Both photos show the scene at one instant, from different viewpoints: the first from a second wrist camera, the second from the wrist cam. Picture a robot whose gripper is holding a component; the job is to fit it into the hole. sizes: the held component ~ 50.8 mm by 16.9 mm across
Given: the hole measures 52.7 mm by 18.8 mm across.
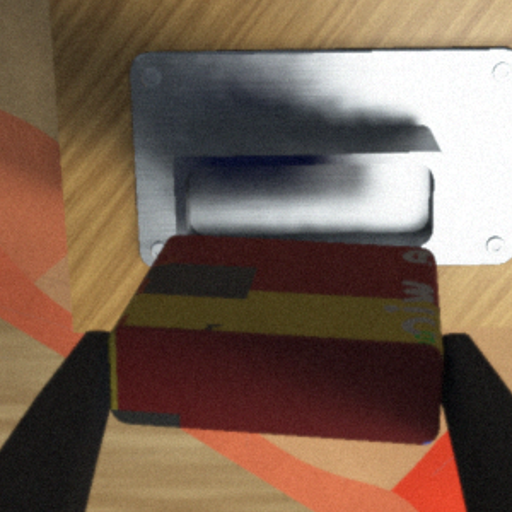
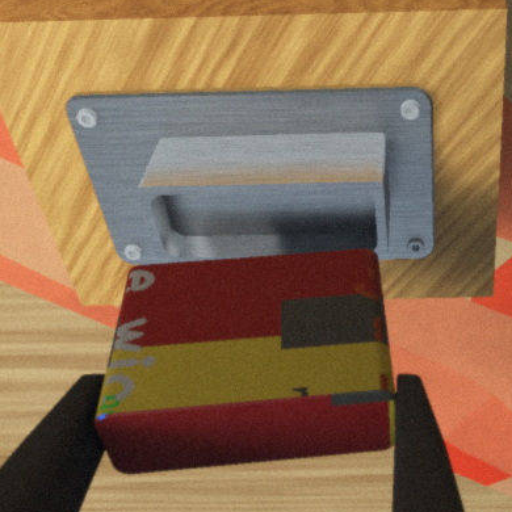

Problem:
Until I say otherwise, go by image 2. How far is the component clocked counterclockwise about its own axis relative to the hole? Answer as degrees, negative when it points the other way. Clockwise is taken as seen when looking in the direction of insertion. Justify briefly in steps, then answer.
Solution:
Across its leading end, its midline runs from [137, 295] to [377, 277]
Matched to the hole, that would run from [138, 298] to [377, 275]
So it's rolled about 2° clockwise
Answer: -2

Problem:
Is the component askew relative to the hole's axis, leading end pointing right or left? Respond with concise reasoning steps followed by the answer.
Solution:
Leading end at [258, 286]
30 mm back along its center line: [254, 393]
If it were straight, that would be at [235, 393]
The difference has a component of 18.6 px right
At about 5.55 px/mm, that's 18.6 / 5.55 = 3.4 mm
Its back end leans asin(3.4 / 30) = 7° that way, so its leading end points left
Answer: Left

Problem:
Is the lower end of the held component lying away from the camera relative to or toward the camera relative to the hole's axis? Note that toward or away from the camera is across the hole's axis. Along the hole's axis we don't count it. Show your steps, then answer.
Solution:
Image 2: leading end at [258, 286], hole at [266, 225]
Image 1: leading end at [298, 281], hole at [310, 207]
Let g be the gap along the axis, d the offset away from image 2's camera, and s the offset to the right in image 2
s ≈ 1.3 mm
In image 2 it looks 12.9 mm out along the axis: 0.61 g + 0.79 d = 12.9
In image 1 it looks 13.7 mm out along the axis: 0.34 g - 0.87 d - 0.35 s = 13.7
Solving: g = 28.0 mm, d = -5.3 mm
Answer: Toward

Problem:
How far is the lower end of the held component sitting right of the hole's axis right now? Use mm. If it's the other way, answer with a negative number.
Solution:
1.3

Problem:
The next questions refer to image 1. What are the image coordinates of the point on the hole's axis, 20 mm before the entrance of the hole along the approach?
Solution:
[312, 242]

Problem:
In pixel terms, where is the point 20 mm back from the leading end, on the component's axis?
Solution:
[286, 329]

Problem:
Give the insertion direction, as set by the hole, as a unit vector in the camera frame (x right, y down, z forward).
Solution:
[-0.01, -0.26, 0.97]

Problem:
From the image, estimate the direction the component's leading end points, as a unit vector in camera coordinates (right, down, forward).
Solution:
[0.11, -0.25, 0.96]

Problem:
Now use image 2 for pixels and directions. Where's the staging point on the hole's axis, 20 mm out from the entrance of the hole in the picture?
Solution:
[254, 279]

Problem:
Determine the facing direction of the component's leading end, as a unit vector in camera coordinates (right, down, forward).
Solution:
[-0.12, -0.68, 0.72]

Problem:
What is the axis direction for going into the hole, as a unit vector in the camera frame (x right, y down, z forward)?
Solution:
[0.00, -0.68, 0.73]

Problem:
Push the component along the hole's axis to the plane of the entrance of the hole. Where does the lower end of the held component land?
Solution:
[275, 209]

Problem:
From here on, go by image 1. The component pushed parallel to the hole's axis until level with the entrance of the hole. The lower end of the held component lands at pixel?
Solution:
[296, 228]
